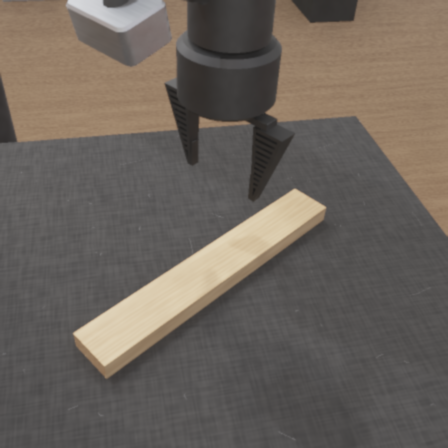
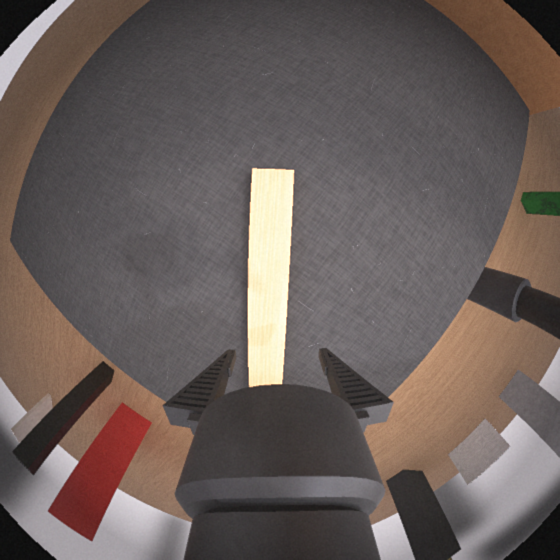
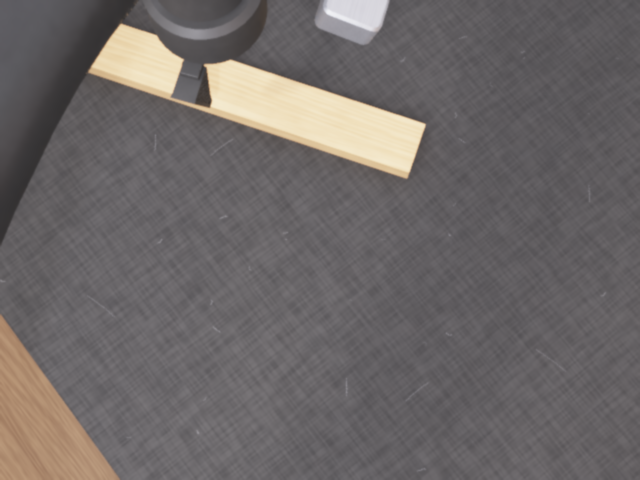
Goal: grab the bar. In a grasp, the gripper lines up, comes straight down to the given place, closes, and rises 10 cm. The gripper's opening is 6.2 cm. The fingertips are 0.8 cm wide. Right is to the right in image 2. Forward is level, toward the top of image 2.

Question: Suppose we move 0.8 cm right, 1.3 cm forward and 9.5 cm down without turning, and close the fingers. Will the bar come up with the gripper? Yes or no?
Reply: No

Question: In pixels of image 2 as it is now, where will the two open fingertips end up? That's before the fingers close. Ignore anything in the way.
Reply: [256, 298] and [311, 297]

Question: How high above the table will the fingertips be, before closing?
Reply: 0.4 cm
